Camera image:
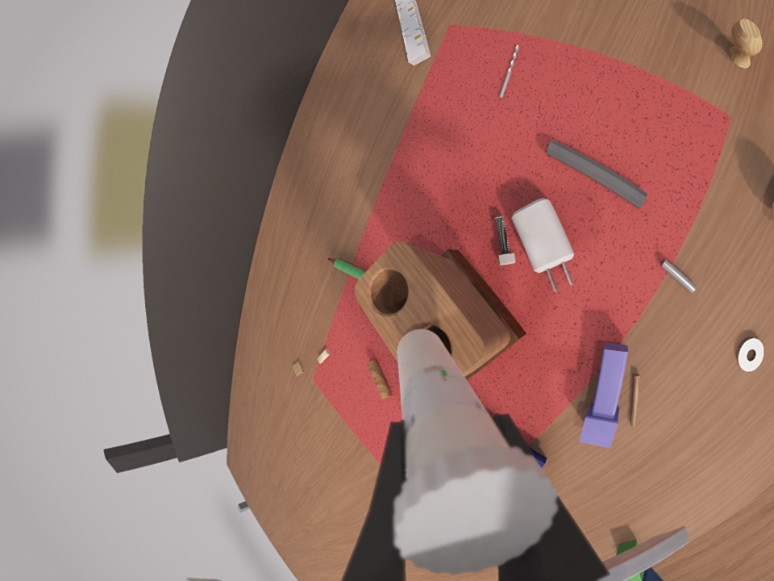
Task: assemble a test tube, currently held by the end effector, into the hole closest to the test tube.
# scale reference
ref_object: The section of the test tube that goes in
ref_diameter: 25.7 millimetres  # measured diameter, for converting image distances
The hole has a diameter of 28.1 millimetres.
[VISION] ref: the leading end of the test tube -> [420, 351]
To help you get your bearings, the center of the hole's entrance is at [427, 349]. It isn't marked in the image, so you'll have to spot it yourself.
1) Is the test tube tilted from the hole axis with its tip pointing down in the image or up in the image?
up
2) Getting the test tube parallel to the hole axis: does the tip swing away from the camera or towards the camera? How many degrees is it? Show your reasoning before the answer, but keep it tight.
Tip at [420, 351]
50 mm back along its center line: [432, 385]
If it were straight, that would be at [365, 364]
The difference has a component of 48.4 px towards the camera
At about 2.05 px/mm, that's 48.4 / 2.05 = 23.6 mm
Its rear end leans asin(23.6 / 50) = 28° that way, so its tip points away from the camera
Final answer: 28° towards
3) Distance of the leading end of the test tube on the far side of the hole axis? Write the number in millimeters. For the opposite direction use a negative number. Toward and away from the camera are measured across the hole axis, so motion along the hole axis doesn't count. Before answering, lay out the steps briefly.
Tip at [420, 351], hole at [427, 349]
Gap along the axis ≈ 7.6 mm
Pushed straight in, it lands at [426, 349]
Its miss has a component of 1.5 px away from the camera
Scale that way ≈ 1.55 px/mm
Offset = 1.5 / 1.55 = 1.0 mm
Final answer: 1.0
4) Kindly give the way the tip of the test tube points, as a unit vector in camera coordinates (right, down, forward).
[0.01, -0.09, 1.00]
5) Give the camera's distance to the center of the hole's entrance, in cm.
18.0 cm
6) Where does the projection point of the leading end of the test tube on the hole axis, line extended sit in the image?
[421, 350]
